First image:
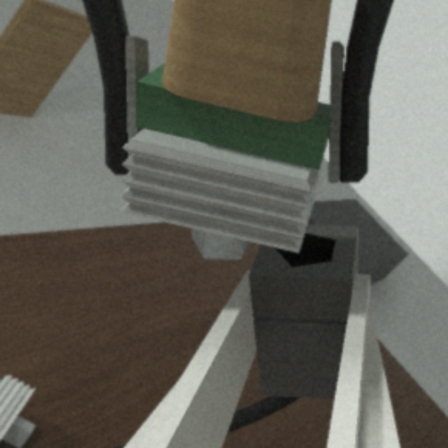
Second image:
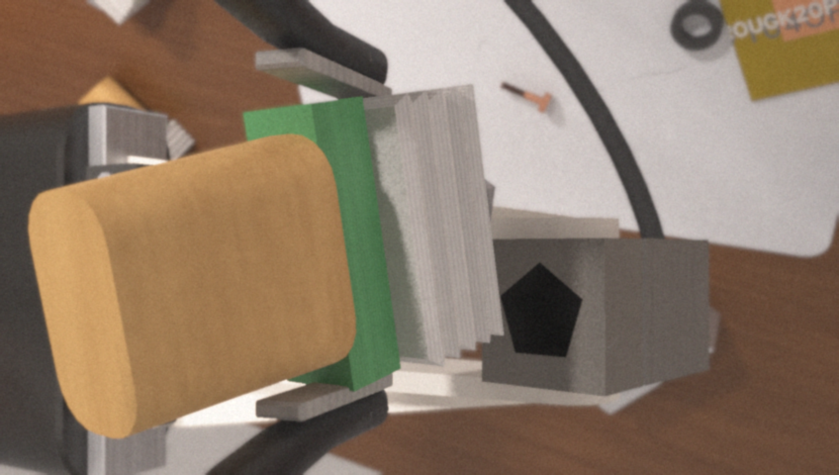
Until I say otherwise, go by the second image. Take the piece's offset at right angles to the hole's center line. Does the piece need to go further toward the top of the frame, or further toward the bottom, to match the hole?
Further toward the bottom
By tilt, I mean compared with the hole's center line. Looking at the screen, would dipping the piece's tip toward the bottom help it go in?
Yes
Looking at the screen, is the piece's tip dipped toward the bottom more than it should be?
No
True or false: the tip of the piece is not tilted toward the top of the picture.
False
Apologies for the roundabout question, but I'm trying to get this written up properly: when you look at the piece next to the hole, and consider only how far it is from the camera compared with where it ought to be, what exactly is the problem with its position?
It's too far from the camera
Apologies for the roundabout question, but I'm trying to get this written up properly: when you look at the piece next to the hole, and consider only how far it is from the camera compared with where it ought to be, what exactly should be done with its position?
Move it closer to the camera
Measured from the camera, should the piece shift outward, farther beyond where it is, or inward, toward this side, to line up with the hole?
Inward
